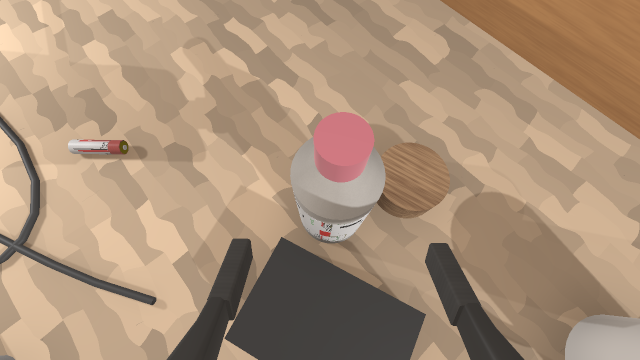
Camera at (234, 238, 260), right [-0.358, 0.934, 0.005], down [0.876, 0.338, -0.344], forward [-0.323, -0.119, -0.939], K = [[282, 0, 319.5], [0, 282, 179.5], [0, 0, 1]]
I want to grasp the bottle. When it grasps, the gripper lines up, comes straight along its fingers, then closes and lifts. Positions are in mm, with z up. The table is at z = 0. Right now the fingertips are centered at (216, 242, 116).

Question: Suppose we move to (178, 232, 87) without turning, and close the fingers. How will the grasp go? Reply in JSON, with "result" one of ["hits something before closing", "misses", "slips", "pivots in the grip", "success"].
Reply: {"result": "success"}

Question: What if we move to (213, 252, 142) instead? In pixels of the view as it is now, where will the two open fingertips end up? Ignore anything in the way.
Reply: (263, 243) and (475, 247)

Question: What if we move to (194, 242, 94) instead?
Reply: (276, 218) and (421, 221)

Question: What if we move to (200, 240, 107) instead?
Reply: (265, 221) and (424, 224)

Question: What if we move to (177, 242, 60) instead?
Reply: (292, 206) and (411, 209)

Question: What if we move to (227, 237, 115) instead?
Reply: (233, 267) and (410, 271)

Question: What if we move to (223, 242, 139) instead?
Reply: (232, 258) and (442, 263)

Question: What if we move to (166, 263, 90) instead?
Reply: (325, 190) and (461, 193)

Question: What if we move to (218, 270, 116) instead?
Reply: (302, 274) and (482, 278)
